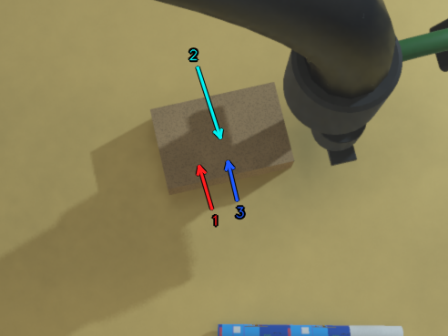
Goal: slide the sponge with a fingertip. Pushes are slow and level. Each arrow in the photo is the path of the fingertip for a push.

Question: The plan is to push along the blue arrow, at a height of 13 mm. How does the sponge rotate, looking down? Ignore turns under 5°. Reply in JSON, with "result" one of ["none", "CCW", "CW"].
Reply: {"result": "none"}

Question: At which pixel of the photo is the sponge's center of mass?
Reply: [221, 138]

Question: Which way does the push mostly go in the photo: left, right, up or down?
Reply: up

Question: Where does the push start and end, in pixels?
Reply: From [237, 200] to [228, 161]
